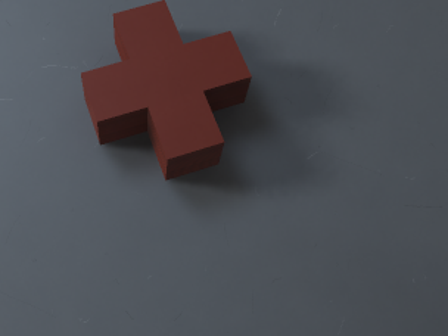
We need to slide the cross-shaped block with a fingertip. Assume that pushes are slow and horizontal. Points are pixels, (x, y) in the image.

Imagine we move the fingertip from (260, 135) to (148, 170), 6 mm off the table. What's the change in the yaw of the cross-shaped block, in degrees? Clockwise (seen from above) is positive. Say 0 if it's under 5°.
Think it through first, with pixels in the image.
In the image, it goes mostly left.
The center of mass is at (165, 88). Projected to the push's height, it's at (164, 95).
The push's line passes below the center of mass.
Pushing left, below the center of mass, turns it clockwise.
Answer: 43
